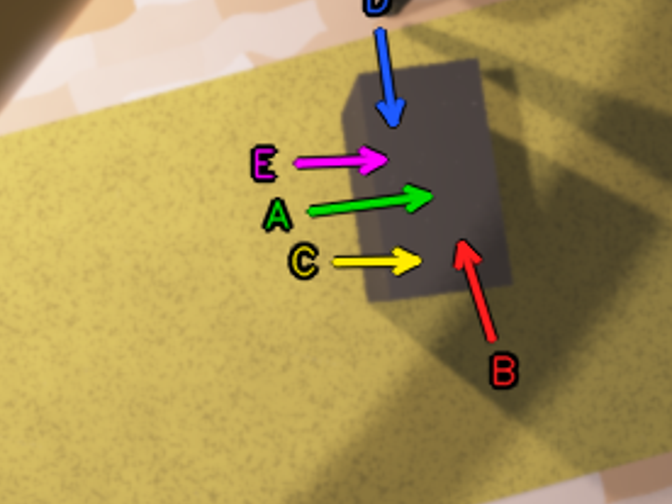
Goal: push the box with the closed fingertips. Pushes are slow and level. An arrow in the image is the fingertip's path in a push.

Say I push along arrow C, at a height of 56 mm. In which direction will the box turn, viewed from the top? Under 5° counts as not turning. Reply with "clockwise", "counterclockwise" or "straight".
counterclockwise
